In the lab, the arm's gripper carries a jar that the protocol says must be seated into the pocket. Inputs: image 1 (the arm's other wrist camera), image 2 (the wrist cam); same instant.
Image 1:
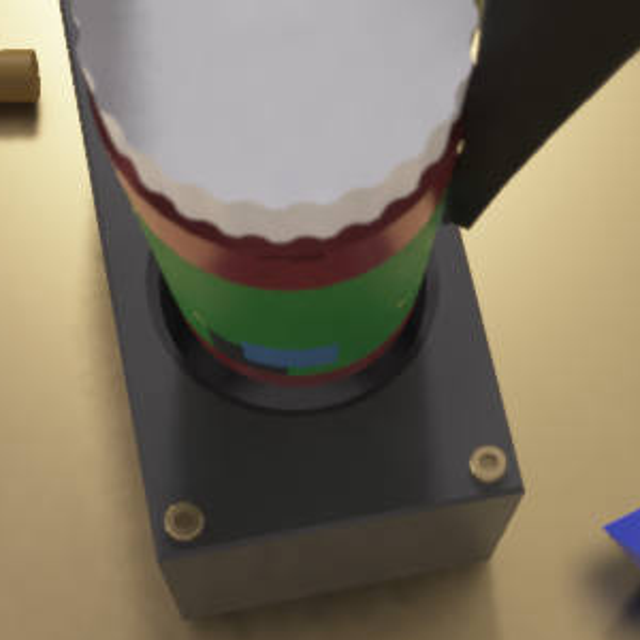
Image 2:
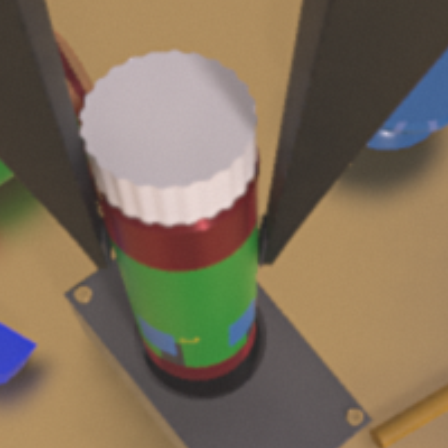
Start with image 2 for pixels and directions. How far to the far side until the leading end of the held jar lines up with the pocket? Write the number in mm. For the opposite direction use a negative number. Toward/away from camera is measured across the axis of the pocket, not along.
0.0

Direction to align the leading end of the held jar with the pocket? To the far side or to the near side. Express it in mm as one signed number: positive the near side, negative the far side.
0.0

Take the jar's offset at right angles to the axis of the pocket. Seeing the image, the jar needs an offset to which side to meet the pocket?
The right

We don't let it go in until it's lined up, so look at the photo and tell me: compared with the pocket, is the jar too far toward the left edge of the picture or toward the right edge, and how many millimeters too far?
Toward the left edge, 0.7 mm

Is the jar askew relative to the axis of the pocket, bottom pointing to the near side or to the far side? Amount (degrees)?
10.1 degrees to the near side

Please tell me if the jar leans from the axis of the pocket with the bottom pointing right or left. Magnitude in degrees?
5.1 degrees right

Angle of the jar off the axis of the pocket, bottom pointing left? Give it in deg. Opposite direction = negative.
-5.1

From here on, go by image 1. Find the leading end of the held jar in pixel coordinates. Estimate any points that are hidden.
(297, 267)

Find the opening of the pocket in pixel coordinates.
(293, 279)

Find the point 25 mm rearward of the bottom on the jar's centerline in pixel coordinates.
(293, 225)

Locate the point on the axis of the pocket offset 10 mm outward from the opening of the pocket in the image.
(293, 253)

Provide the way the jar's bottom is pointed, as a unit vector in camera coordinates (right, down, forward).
[-0.08, 0.08, 0.99]

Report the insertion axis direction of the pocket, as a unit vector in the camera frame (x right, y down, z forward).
[-0.08, 0.27, 0.96]

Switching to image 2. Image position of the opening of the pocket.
(200, 335)

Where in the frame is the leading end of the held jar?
(199, 330)

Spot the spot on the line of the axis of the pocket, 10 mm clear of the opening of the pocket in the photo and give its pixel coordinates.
(201, 326)

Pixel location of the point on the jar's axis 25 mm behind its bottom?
(194, 295)

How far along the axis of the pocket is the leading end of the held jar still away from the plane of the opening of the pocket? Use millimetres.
5.3 mm

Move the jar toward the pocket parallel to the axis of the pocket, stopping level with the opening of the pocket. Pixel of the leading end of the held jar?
(199, 335)

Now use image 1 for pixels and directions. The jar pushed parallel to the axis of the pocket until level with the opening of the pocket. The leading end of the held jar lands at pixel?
(297, 280)
